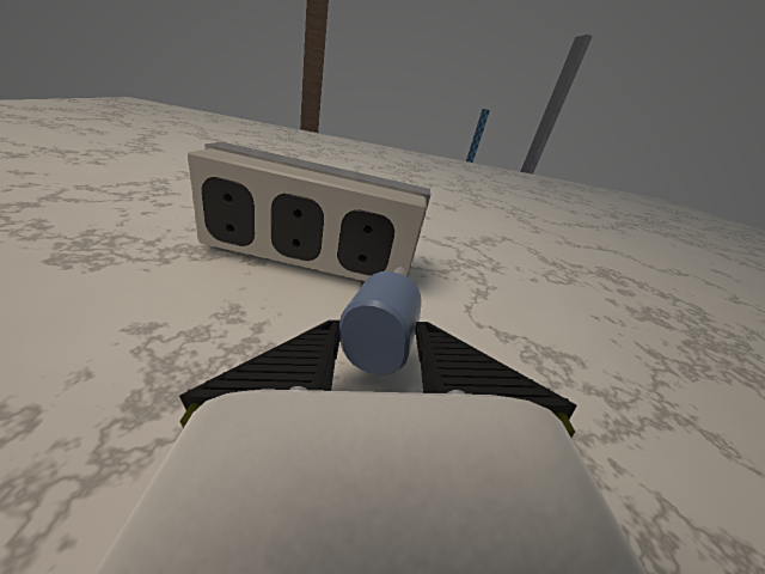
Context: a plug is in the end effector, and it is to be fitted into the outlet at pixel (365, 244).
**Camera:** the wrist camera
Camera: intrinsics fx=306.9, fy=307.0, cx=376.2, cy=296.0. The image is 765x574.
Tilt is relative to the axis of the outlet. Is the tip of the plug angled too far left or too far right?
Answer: Too far right

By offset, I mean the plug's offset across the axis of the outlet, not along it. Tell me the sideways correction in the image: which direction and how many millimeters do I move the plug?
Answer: Left, 24 mm

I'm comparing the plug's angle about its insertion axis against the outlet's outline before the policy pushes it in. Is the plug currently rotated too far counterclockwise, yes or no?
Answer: Yes.
